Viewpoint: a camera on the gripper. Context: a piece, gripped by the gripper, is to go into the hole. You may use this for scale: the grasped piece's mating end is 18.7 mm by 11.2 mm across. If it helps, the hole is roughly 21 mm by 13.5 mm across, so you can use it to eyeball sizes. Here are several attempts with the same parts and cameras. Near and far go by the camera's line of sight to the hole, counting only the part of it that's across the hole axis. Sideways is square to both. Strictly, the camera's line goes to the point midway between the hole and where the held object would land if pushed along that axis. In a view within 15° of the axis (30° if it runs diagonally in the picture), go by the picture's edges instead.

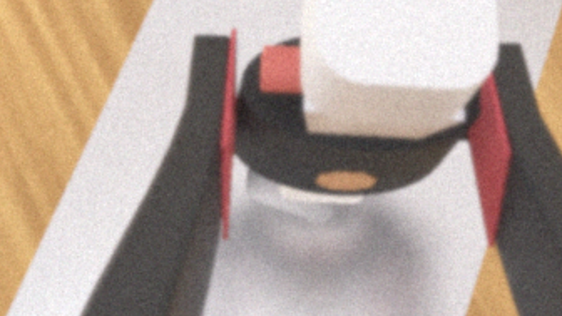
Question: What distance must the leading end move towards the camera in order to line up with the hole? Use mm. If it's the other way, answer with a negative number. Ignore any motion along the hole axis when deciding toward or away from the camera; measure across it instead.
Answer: -1
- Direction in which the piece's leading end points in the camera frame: [-0.09, 0.35, 0.93]
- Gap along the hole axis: 8 mm

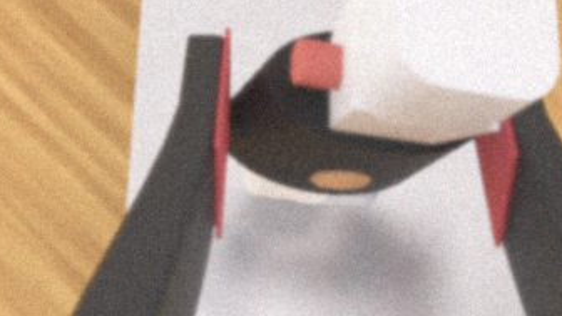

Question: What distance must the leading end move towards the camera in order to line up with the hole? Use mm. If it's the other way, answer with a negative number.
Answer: -6
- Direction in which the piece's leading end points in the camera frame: [-0.32, 0.33, 0.89]
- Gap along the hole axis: 14 mm

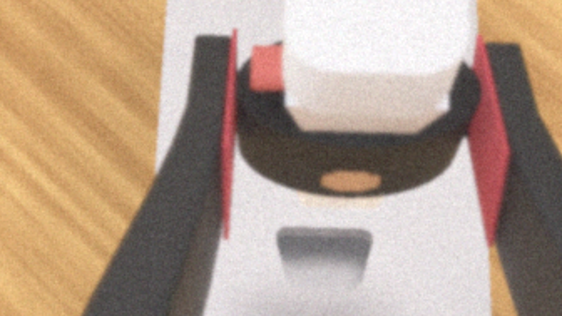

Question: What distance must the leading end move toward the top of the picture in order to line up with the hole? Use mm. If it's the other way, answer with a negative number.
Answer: 0
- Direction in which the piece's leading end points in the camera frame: [0.01, 0.38, 0.92]

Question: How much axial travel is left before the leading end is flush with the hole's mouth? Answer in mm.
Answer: Hard to tell when looking along the axis: probably 38 to 64 mm. A look from the side would help.

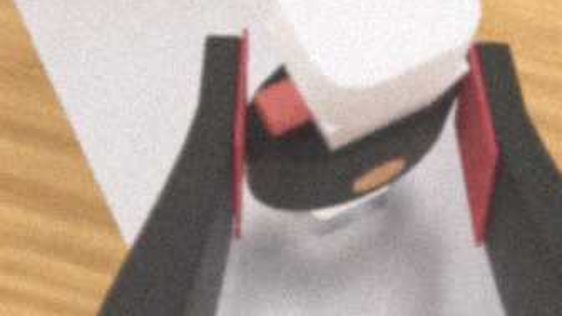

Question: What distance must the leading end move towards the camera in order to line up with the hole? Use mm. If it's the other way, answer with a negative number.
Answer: 0
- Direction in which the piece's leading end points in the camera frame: [0.01, 0.38, 0.92]
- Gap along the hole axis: 7 mm

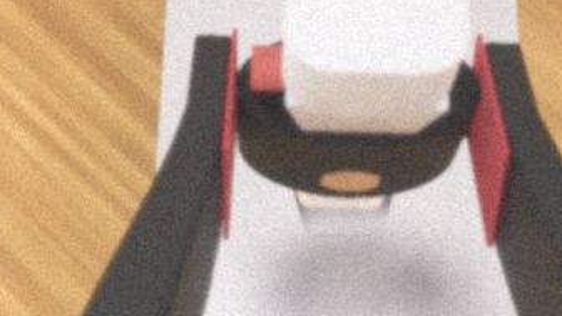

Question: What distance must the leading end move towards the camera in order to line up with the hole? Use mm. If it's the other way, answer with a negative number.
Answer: -4
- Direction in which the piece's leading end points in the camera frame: [0.01, 0.38, 0.92]
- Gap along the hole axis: 28 mm

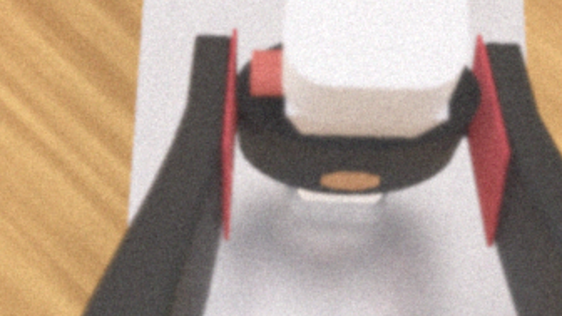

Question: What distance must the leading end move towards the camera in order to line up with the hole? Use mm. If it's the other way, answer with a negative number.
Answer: 0
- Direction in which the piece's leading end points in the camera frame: [0.01, 0.35, 0.94]
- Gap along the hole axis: 11 mm

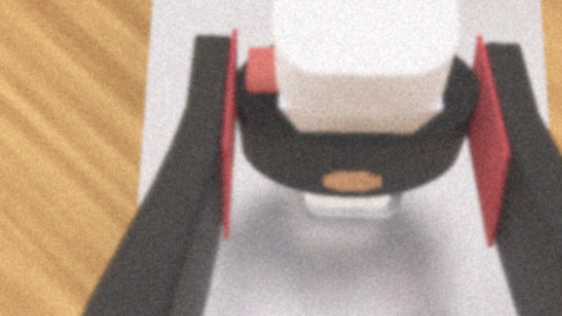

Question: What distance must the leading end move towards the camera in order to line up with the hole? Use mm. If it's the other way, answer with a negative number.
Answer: -1
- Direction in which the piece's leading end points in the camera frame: [0.04, 0.38, 0.92]
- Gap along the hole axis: 5 mm

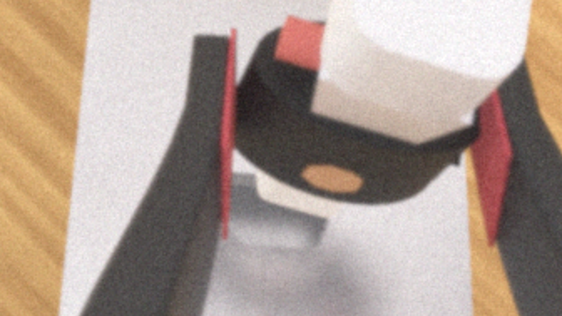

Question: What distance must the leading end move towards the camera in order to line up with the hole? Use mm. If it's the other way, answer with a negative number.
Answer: +1
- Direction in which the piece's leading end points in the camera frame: [-0.22, 0.40, 0.89]
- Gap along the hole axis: 15 mm
